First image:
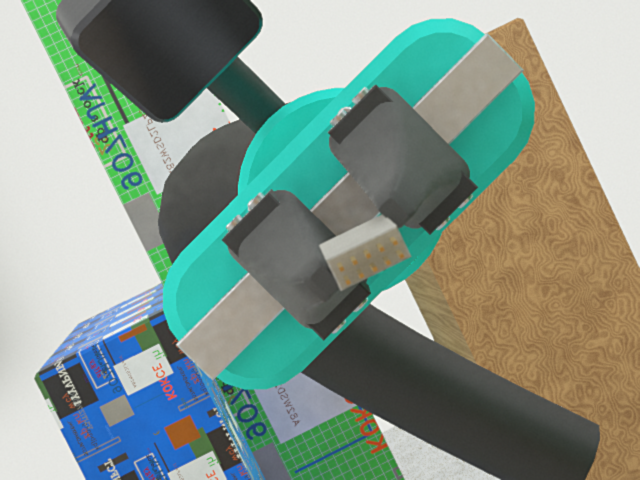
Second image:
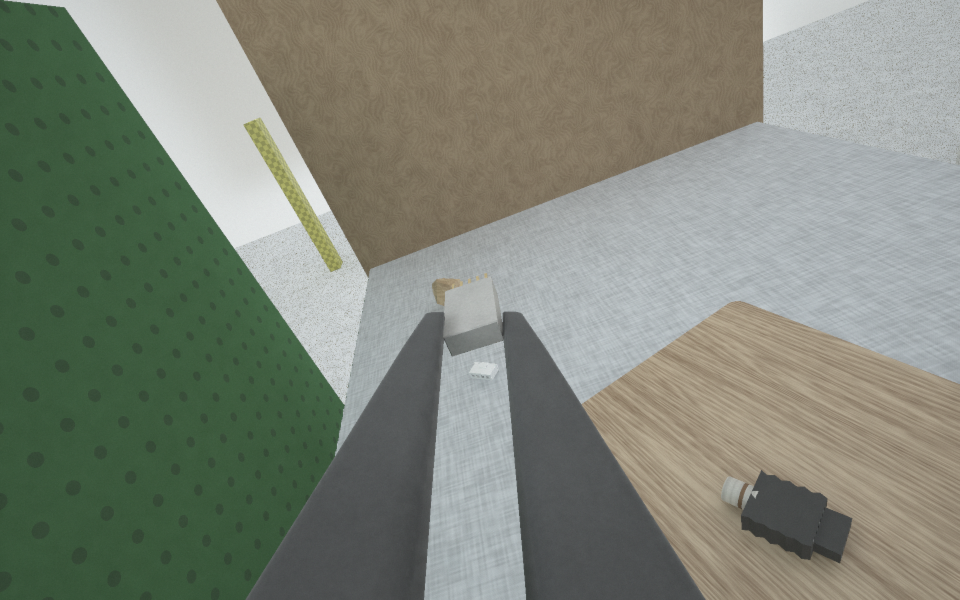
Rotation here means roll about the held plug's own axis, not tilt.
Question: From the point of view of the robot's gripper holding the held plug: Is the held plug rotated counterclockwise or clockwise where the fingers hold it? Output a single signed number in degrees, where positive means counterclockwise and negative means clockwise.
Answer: 19.3
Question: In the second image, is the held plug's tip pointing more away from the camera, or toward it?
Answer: Away
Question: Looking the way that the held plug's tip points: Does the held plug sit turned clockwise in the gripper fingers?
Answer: No
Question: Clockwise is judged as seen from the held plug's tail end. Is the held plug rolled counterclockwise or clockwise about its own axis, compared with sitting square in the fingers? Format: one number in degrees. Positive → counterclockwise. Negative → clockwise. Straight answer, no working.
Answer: 19.3
